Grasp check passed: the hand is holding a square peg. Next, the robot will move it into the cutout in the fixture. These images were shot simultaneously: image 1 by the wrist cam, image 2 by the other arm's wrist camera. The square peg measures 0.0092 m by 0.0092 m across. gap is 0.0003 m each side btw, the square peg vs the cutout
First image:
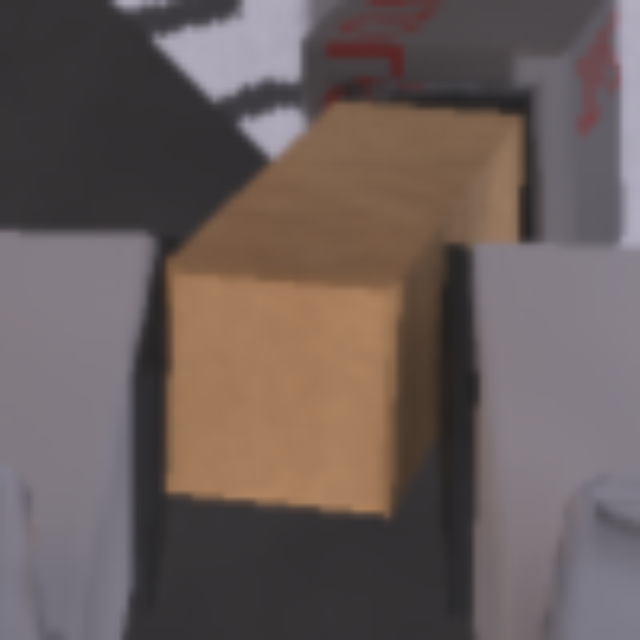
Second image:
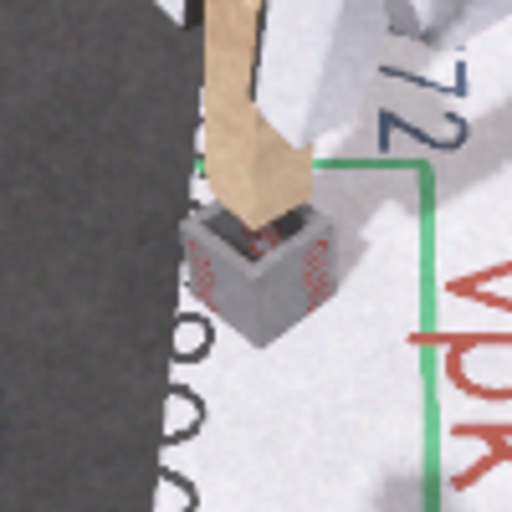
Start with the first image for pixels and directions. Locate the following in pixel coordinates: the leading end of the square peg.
(426, 200)

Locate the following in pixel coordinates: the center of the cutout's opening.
(436, 181)

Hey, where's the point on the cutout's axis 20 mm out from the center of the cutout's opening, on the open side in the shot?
(340, 306)

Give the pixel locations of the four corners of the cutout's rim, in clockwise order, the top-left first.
(338, 83), (529, 88), (534, 278), (345, 271)

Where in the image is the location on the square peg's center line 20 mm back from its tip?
(347, 299)

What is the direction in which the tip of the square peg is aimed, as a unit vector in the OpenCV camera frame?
[0.20, -0.06, 0.98]

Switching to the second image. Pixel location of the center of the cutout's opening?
(256, 220)

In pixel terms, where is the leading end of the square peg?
(258, 195)

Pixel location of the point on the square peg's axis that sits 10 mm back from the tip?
(260, 136)

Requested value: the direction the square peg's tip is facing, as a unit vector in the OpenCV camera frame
[-0.11, 0.65, 0.75]

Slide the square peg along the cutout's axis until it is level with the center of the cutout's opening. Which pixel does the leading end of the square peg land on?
(261, 220)

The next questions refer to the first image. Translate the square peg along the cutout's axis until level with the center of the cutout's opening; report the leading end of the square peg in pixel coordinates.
(446, 174)

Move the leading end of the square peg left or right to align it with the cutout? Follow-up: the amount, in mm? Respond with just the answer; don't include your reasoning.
0.5 mm left

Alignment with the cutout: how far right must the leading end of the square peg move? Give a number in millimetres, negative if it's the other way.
-0.5

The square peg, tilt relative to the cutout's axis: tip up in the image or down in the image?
down

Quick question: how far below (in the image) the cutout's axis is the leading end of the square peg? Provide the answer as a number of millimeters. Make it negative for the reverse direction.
-0.4

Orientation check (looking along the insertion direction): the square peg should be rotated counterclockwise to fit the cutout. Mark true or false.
True

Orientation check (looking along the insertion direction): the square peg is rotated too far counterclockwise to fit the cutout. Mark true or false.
False

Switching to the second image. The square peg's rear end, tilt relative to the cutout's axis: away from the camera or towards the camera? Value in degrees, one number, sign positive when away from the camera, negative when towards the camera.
0
